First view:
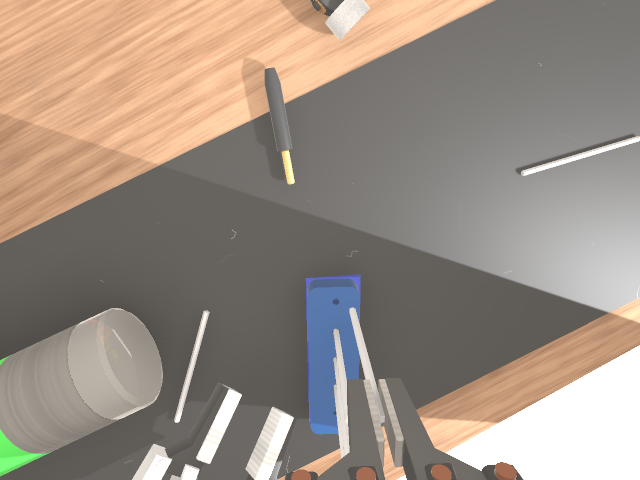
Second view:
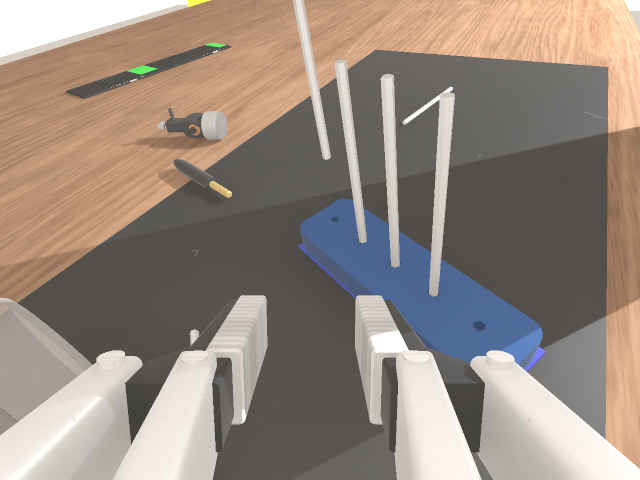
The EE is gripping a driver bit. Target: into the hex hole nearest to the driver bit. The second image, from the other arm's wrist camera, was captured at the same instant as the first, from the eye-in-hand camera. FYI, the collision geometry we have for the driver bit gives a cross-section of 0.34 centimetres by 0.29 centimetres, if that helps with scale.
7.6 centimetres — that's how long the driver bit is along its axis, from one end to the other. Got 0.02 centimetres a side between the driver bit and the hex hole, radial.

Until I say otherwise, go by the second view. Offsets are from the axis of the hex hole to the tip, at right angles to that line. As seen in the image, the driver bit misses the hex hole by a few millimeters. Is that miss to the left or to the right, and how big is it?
To the right, 1.4 mm
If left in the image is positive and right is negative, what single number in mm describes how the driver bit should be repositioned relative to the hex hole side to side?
+1.4 mm
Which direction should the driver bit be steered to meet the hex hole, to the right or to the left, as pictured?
It should be steered to the left.
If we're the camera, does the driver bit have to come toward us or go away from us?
toward us
